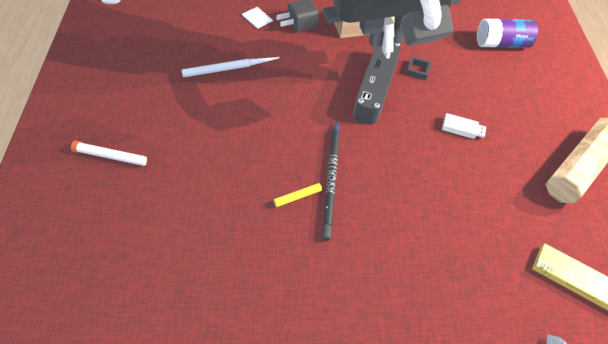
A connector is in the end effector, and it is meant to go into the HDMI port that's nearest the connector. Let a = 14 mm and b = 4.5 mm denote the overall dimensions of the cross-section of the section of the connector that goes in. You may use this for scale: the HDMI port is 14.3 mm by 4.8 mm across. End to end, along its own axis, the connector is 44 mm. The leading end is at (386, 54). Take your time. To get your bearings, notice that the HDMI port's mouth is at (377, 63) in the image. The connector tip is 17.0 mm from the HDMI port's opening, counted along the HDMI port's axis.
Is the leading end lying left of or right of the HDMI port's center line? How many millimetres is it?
Right, 6.7 mm

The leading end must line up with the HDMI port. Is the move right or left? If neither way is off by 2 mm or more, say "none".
Left

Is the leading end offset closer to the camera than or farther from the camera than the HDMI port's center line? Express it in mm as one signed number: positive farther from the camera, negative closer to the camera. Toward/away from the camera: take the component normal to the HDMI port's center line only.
-2.0

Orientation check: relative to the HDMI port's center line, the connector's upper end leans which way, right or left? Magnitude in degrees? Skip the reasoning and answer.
Left, 12°

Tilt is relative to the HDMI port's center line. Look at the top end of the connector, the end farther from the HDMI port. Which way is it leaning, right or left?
Left

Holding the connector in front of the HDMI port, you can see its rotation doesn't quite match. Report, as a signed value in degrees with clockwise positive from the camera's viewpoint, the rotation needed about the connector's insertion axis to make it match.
+31 degrees

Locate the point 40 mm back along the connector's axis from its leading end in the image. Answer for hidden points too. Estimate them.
(386, 22)

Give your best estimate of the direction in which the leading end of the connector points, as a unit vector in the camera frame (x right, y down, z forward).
[0.13, 0.62, 0.78]

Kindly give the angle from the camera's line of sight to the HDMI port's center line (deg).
48°

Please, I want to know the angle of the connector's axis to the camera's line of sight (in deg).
52°

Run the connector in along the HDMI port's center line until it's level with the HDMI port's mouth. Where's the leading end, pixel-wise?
(383, 66)
